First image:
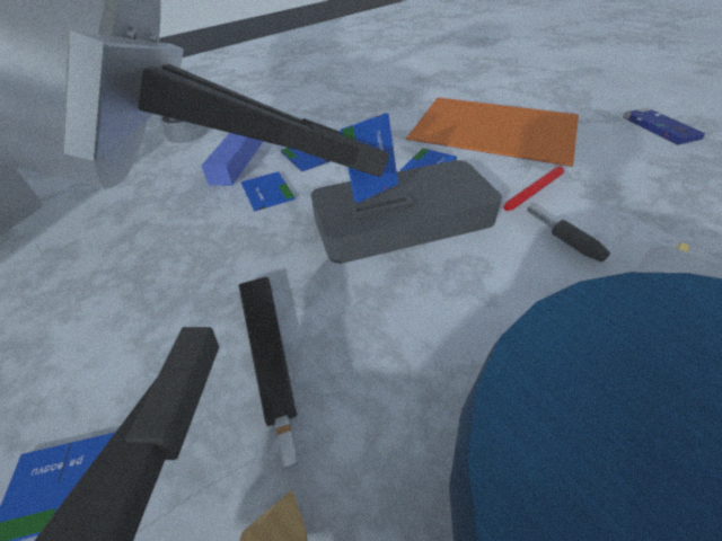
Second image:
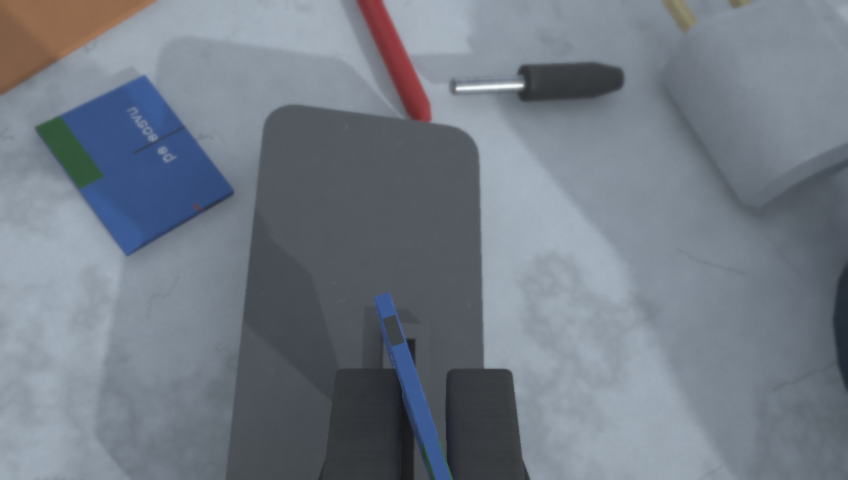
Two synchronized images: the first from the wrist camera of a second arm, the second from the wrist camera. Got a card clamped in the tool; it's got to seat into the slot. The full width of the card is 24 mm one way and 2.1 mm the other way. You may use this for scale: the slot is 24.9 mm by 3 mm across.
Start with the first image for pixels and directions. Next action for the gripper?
Swing the card's back end 9° right and 11° closer to the camera, pivoting on its leading end. Twist it 20° clockwise, as seen from its back end. Shift the card 2.1 mm right and 0.7 mm farther from the camera. Then slide it straight in.

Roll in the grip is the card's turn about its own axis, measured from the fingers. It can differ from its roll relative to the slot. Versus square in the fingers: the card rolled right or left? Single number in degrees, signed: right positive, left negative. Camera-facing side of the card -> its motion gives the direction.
+19
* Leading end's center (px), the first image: (377, 192)
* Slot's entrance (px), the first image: (381, 204)
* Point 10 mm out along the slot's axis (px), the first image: (381, 186)
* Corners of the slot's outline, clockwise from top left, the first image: (355, 207), (405, 197), (407, 200), (357, 211)
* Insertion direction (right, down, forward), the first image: [0.04, 0.71, 0.70]
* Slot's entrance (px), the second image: (406, 409)
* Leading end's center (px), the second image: (414, 415)
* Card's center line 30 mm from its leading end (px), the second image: (412, 388)
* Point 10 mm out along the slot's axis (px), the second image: (419, 397)
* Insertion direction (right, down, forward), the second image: [-0.23, 0.38, 0.89]
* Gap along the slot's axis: 6.9 mm
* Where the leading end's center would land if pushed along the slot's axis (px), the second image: (405, 422)
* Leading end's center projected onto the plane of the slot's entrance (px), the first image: (377, 205)

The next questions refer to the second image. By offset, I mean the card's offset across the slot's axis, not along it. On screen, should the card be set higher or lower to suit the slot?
higher
